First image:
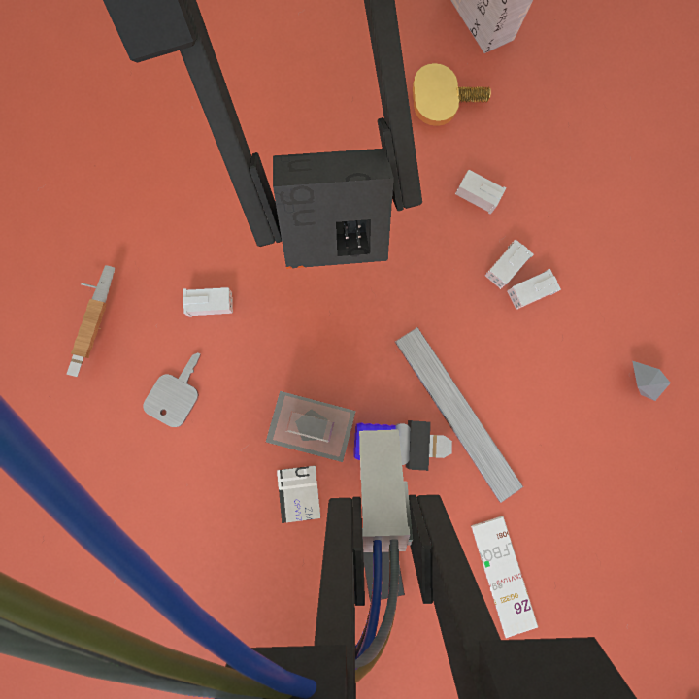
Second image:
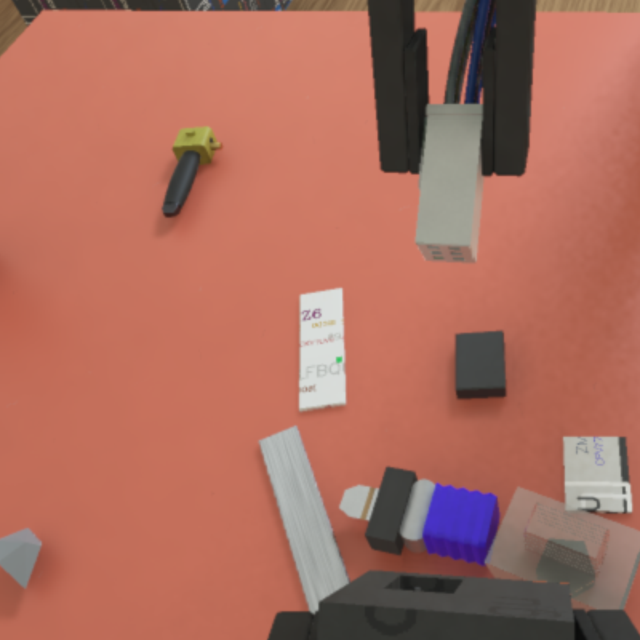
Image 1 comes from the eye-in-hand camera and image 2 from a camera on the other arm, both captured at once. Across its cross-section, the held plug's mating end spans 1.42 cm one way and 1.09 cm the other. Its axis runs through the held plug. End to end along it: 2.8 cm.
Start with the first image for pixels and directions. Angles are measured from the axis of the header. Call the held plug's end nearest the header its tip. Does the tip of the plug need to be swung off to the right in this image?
No.
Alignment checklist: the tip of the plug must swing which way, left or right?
left
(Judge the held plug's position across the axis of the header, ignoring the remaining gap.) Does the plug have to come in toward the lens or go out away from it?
in
